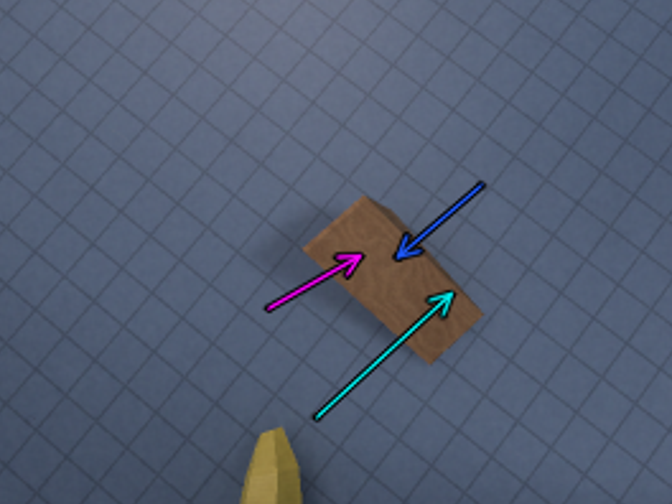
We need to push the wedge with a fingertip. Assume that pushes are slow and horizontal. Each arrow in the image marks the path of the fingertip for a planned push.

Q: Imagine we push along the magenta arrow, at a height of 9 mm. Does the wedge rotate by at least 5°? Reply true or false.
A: true
